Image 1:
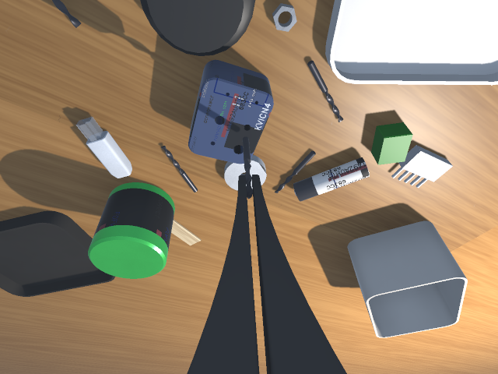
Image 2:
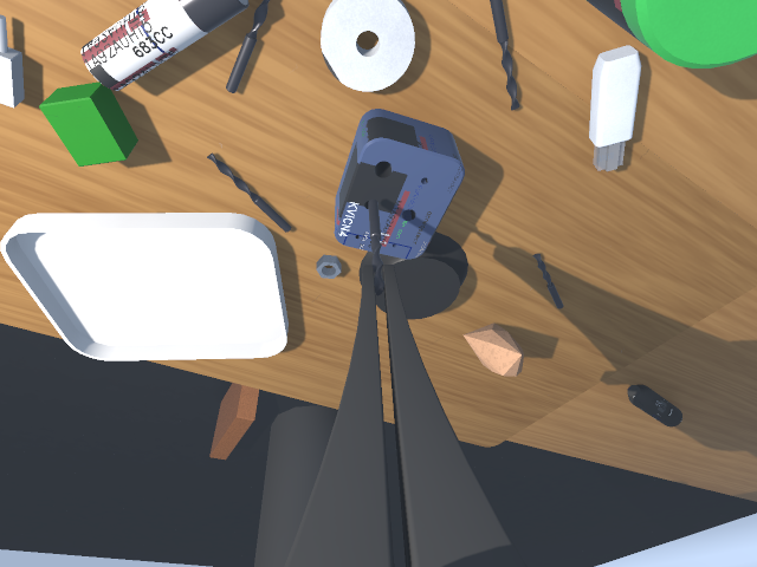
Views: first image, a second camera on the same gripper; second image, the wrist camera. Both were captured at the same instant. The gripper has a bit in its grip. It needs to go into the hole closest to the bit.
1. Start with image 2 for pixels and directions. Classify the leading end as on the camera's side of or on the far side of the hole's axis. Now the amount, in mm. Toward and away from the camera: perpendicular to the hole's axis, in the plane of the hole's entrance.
camera's side, 5.3 mm
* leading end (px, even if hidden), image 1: [245, 138]
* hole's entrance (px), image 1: [247, 127]
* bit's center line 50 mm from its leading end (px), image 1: [249, 189]
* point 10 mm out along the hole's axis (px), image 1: [247, 135]
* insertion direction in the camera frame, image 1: [-0.05, -0.71, 0.71]
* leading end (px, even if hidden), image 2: [373, 202]
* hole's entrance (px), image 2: [369, 205]
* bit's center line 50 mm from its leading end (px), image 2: [379, 280]
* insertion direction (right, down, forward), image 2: [-0.05, -0.72, 0.69]
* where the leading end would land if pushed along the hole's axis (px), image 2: [372, 195]
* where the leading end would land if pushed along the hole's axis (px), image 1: [245, 134]
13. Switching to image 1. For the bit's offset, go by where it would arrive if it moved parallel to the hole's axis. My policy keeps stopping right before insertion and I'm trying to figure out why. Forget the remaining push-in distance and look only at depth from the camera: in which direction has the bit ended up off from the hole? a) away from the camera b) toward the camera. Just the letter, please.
a
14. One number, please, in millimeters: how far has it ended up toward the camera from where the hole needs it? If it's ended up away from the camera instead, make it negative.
-5.3 mm
